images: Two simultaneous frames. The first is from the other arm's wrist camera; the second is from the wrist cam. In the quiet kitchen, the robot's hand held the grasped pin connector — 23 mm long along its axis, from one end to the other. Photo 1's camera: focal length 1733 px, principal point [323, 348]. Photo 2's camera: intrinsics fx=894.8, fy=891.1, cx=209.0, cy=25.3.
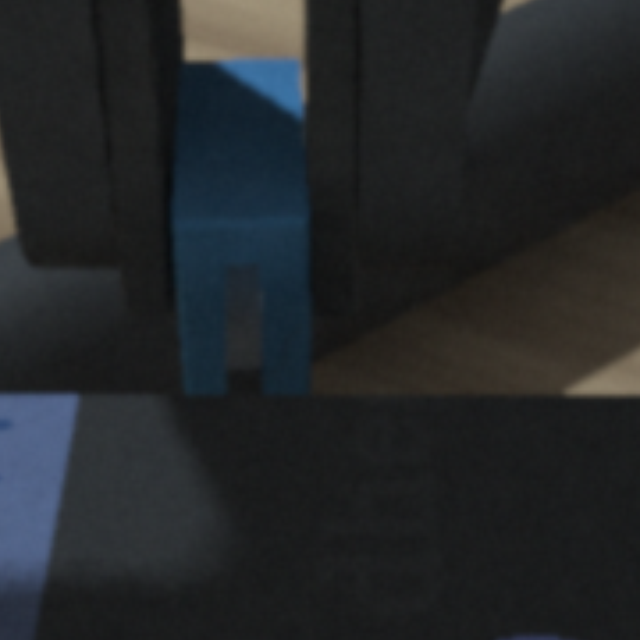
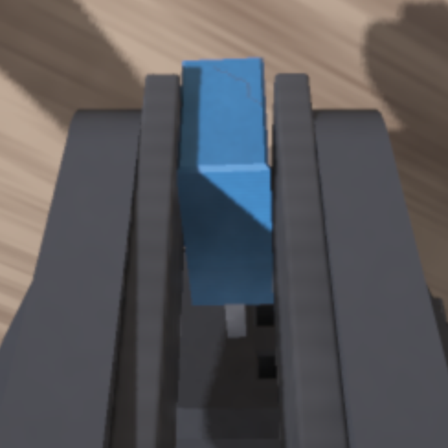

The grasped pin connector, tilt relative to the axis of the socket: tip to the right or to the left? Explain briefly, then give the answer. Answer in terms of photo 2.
Tip at [236, 302]
20 mm back along its center line: [224, 137]
If it were straight, that would be at [238, 138]
The difference has a component of 13.6 px to the left
At about 14.06 px/mm, that's 13.6 / 14.06 = 1.0 mm
Its tail end leans asin(1.0 / 20) = 3° that way, so its tip points to the right
Final answer: Right

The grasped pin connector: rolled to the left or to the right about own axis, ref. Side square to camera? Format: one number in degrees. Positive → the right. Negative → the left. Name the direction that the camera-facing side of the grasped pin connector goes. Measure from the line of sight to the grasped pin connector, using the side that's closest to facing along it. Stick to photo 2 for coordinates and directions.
-3
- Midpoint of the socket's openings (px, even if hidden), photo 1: [312, 525]
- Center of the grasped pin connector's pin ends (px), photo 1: [245, 429]
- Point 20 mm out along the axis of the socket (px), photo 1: [317, 243]
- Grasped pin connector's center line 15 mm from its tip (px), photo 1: [244, 233]
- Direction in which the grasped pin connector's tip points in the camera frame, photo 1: [0.04, 0.61, -0.79]
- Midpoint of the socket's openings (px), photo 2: [269, 338]
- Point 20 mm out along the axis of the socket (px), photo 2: [276, 190]
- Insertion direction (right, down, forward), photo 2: [0.01, 0.78, 0.63]
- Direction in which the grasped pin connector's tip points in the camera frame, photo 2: [0.06, 0.78, 0.62]
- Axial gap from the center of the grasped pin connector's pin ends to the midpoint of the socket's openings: 5.8 mm
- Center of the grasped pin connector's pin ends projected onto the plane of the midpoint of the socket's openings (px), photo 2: [236, 340]
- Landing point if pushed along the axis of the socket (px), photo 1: [239, 523]

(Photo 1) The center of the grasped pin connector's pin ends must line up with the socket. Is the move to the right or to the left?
Right

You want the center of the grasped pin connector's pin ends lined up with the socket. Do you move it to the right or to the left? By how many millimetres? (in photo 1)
2.9 mm right
